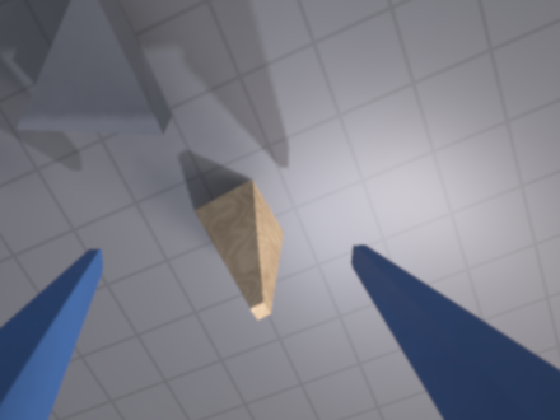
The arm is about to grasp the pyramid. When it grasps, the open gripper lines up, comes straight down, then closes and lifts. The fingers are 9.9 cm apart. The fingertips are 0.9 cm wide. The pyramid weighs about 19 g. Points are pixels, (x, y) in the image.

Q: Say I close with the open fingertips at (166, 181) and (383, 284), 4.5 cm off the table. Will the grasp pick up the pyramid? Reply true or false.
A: false
